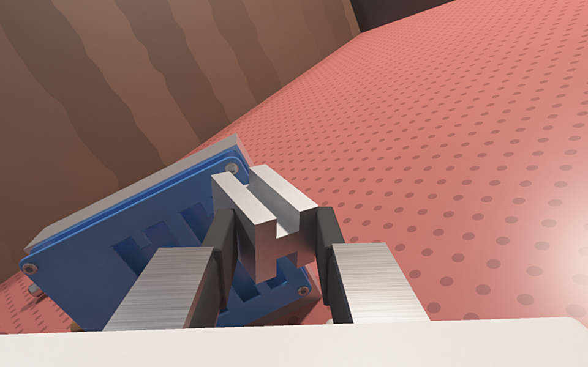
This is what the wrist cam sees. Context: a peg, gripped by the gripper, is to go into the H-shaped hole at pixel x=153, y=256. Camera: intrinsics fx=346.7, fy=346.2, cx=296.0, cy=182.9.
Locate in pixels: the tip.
(240, 195)

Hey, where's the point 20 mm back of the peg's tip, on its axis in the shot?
(259, 214)

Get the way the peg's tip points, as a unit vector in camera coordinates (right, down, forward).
[-0.53, -0.40, 0.75]

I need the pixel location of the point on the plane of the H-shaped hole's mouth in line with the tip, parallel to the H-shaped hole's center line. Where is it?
(239, 185)

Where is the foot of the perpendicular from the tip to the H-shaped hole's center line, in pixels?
(148, 270)

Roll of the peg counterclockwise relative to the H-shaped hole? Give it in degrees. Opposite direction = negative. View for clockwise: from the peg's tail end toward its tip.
-25

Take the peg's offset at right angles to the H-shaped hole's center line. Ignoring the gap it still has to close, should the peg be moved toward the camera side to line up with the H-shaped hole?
No

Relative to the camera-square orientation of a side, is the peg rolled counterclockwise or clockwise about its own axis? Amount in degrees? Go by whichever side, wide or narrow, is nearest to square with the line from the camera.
35 degrees clockwise

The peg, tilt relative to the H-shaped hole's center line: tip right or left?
left
